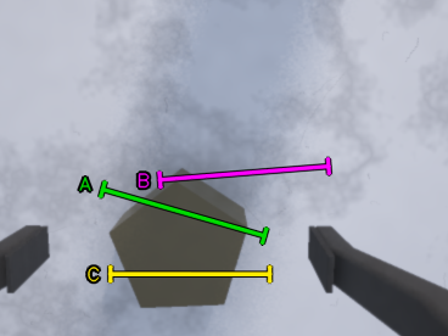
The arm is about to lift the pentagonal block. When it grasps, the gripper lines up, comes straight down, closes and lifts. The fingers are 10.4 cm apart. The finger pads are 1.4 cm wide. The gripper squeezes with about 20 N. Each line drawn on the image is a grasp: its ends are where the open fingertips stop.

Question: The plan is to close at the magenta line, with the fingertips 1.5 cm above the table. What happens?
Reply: A finger hits the pentagonal block on the way in.
